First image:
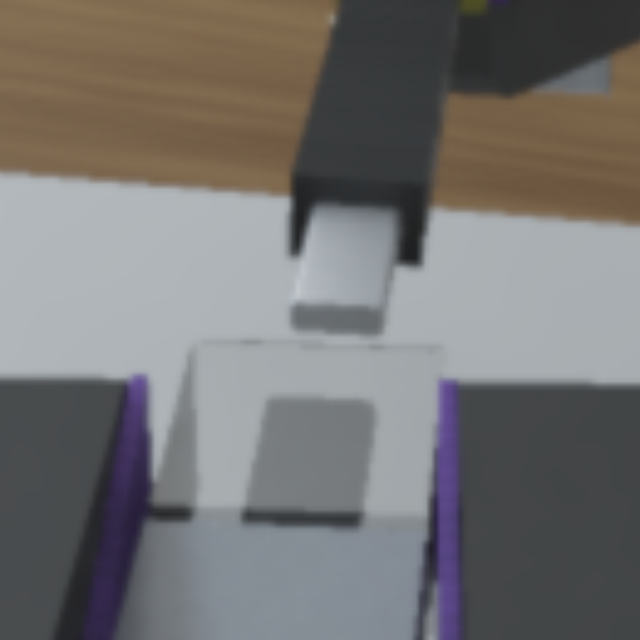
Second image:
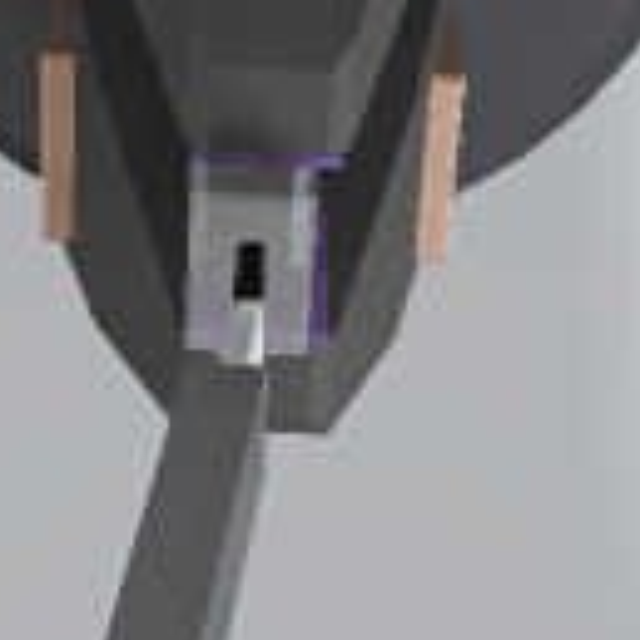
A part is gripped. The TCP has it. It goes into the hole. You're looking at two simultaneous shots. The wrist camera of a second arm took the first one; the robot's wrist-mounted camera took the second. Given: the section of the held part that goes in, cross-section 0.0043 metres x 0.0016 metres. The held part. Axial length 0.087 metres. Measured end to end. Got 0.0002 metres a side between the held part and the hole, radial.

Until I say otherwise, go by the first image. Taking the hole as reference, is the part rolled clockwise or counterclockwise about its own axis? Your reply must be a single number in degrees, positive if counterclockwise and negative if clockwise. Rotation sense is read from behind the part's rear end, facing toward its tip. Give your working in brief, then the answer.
Across its tip, its midline runs from (288, 315) to (384, 322)
Matched to the hole, that would run from (288, 317) to (384, 321)
So it's rolled about 2° counterclockwise
Final answer: 2

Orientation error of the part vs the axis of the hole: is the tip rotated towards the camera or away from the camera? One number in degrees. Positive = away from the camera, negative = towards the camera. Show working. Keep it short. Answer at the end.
Tip at (336, 319)
30 mm back along its center line: (383, 95)
If it were straight, that would be at (384, 40)
The difference has a component of 52.9 px away from the camera
At about 16.73 px/mm, that's 52.9 / 16.73 = 3.2 mm
Its rear end leans asin(3.2 / 30) = 6° that way, so its tip points towards the camera
Final answer: -6

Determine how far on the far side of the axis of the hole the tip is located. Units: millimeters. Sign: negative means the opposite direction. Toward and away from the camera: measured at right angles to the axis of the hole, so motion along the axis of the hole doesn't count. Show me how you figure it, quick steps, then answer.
The first image: tip at (336, 319), hole at (320, 416)
The second image: tip at (249, 333), hole at (249, 277)
Let g be the gap along the axis, d the offset away from the first image's camera, and s the offset to the right in the first image
s ≈ 0.0 mm
In the first image it looks 4.4 mm out along the axis: 0.54 g - 0.84 d = 4.4
In the second image it looks 0.0 mm across the axis (right is positive): -0.99 d - 0.11 s = 0.0
Solving: g = 8.1 mm, d = 0.0 mm
Final answer: 0.0
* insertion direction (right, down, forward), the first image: [-0.06, 0.51, -0.86]
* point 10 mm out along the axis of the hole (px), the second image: (249, 345)
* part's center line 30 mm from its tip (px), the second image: (185, 577)
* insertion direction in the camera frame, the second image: [-0.01, -0.59, 0.81]
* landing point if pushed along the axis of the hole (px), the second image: (249, 277)
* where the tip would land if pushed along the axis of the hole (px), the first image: (319, 416)
